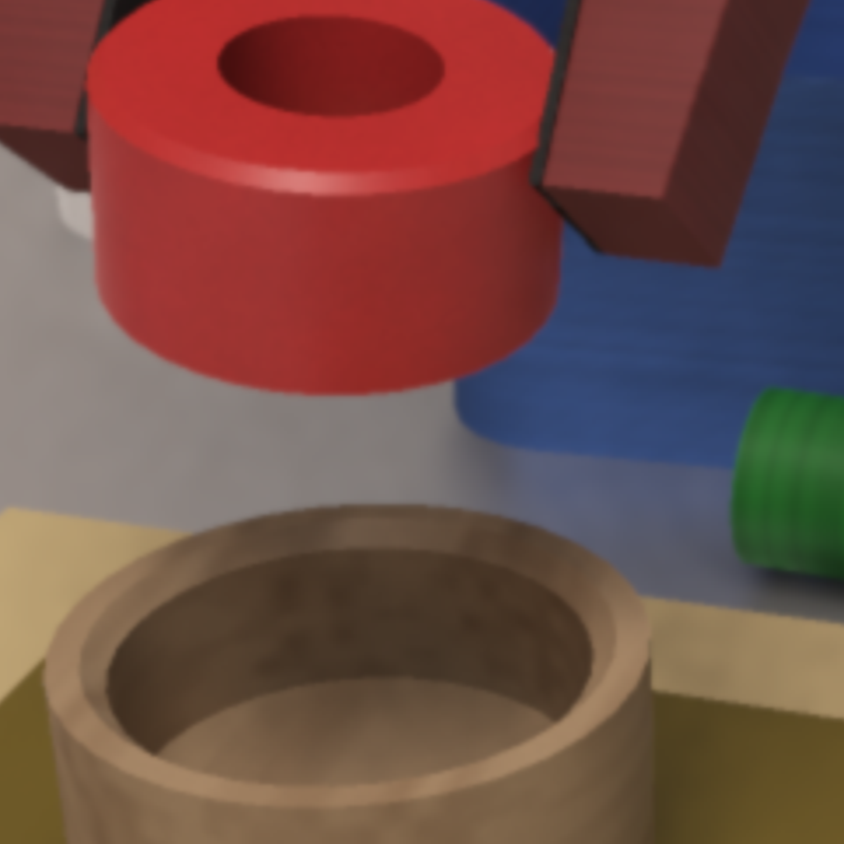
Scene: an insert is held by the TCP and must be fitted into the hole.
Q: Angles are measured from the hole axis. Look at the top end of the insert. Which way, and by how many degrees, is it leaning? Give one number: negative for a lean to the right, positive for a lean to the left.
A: -4°
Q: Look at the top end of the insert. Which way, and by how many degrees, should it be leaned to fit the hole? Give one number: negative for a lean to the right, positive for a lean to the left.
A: +4°
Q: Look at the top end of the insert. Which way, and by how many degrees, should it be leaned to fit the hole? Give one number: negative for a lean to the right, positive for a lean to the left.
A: +4°
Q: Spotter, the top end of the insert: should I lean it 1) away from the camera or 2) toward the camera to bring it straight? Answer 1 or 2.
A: 1
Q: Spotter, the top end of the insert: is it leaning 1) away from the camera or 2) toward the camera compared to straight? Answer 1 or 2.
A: 2
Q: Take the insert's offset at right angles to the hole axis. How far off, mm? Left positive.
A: -0.7 mm
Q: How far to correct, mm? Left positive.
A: 0.7 mm
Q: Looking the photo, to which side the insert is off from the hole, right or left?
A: Right
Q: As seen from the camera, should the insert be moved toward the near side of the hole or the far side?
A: near
